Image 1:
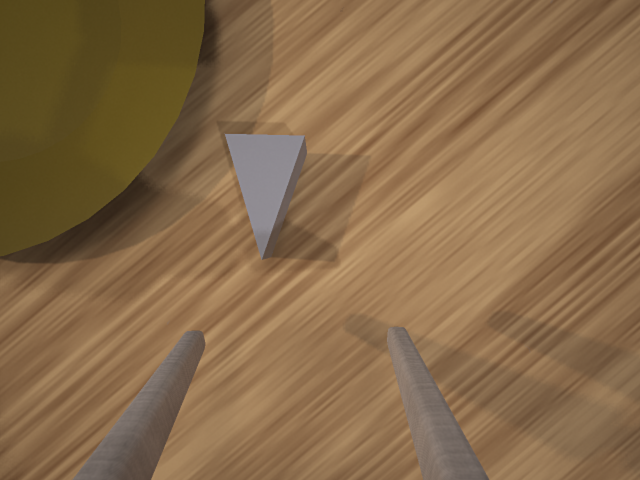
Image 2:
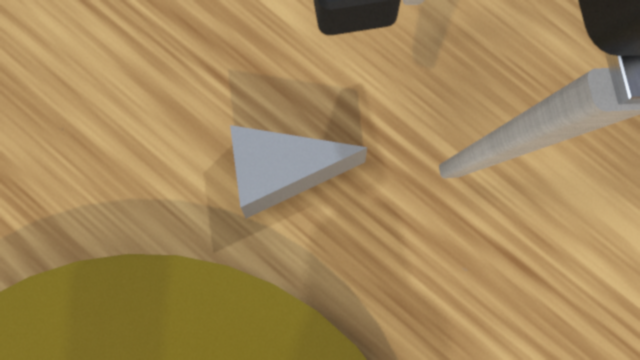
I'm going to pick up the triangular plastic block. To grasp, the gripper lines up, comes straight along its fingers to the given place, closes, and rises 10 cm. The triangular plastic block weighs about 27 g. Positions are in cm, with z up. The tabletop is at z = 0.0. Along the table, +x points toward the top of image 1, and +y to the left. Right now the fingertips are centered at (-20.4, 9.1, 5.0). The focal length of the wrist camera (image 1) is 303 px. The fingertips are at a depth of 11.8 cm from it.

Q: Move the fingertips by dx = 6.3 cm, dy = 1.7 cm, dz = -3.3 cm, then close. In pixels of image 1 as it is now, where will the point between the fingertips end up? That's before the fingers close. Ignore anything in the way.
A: (268, 189)

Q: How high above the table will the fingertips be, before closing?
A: 1.6 cm

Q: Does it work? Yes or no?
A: Yes
